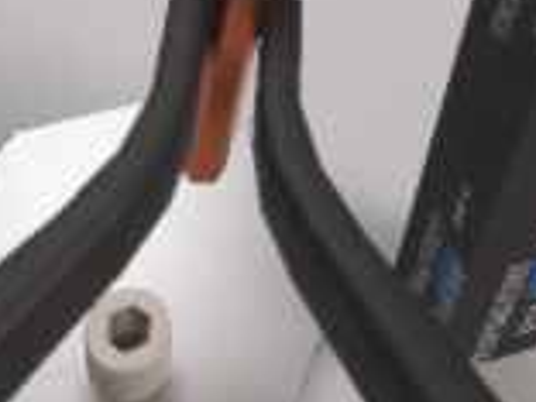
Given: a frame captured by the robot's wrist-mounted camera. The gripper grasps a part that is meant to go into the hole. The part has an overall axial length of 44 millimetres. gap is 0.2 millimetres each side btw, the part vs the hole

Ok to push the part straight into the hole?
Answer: No. Swing the part's back end 6 deg left, pivoting on its leading end. Twist it 23 deg counterclockwise, as seen from its back end. Move the part 10.2 mm left and 11.6 mm towards the camera. Then slide it straight in.
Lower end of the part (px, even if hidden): [202, 167]
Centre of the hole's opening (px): [128, 328]
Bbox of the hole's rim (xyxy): [104, 304, 151, 352]
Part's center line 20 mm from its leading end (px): [222, 75]
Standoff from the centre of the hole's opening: 21.6 mm
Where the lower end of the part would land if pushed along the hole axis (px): [197, 250]
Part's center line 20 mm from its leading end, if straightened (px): [207, 74]
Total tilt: 6 deg
